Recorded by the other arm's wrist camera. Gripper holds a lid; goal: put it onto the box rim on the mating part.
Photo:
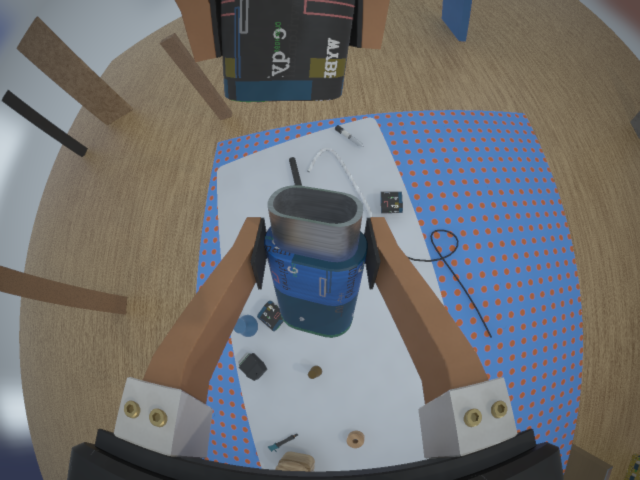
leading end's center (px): (283, 90)
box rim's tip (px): (314, 203)
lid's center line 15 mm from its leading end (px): (285, 44)
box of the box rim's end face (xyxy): [267, 185, 363, 226]
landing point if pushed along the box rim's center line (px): (290, 182)

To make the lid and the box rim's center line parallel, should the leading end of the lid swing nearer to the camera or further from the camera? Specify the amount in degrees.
3° nearer

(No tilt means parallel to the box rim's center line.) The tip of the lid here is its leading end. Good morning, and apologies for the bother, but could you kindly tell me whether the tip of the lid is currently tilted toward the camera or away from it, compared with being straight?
Away

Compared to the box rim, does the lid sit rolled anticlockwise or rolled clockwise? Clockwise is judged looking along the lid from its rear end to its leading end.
anticlockwise

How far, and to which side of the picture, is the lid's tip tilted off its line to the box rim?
5° to the left

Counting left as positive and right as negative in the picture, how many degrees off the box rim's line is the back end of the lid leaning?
-5°

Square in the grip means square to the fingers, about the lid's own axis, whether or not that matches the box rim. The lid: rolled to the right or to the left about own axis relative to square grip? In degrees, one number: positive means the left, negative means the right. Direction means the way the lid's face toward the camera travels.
-1

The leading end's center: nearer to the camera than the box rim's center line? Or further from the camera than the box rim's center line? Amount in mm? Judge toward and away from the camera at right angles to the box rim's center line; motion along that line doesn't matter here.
14 mm further
